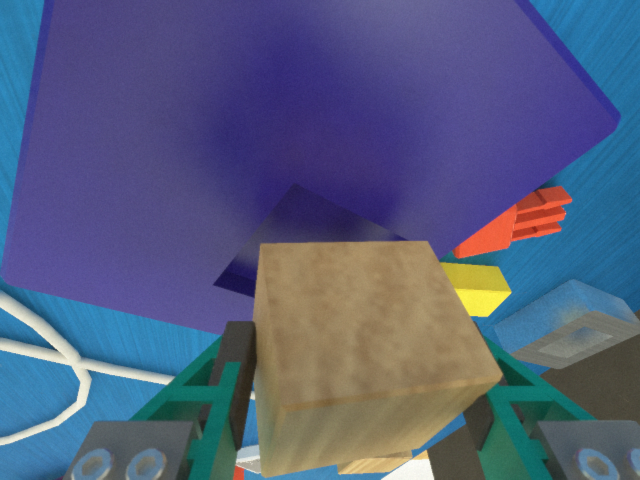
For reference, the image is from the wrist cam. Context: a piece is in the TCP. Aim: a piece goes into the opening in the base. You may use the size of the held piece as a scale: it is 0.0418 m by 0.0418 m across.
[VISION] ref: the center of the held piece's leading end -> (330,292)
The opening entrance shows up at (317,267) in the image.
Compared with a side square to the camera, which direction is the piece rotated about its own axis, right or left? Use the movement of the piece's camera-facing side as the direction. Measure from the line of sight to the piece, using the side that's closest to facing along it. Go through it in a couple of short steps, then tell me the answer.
Across its leading end, its midline runs from (257,296) to (395,289)
Square to the camera, that would run from (260,312) to (400,273)
So it's rolled about 21° right
=> Right
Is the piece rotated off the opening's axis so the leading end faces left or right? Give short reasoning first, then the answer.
Leading end at (330,292)
30 mm back along its center line: (360,401)
If it were straight, that would be at (344,404)
The difference has a component of 16.2 px right
At about 4.51 px/mm, that's 16.2 / 4.51 = 3.6 mm
Its rear end leans asin(3.6 / 30) = 7° that way, so its leading end points left
=> Left
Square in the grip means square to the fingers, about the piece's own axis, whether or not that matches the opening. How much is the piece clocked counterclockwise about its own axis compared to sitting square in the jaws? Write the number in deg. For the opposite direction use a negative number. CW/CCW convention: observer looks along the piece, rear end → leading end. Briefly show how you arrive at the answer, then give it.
Across its leading end, its midline runs from (257,296) to (395,289)
Square in the fingers, that would run from (258,305) to (399,280)
So it's rolled about 11° clockwise
=> -11
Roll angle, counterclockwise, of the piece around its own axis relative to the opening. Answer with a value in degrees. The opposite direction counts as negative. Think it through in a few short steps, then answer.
Across its leading end, its midline runs from (257,296) to (395,289)
Matched to the opening, that would run from (267,276) to (381,306)
So it's rolled about 25° counterclockwise
=> 25
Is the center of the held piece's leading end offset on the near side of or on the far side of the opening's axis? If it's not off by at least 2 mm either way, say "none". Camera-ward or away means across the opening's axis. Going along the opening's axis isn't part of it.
Near side
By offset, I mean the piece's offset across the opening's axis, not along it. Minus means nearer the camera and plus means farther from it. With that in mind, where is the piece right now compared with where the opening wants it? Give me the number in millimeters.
-2.5 mm
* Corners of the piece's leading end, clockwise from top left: (263,243), (421,240), (375,326), (253,336)
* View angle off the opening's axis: 51°
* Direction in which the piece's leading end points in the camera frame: [-0.20, -0.71, 0.68]
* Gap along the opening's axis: 11.4 mm
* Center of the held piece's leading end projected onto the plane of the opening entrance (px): (326,261)
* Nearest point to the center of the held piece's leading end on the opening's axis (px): (320,299)
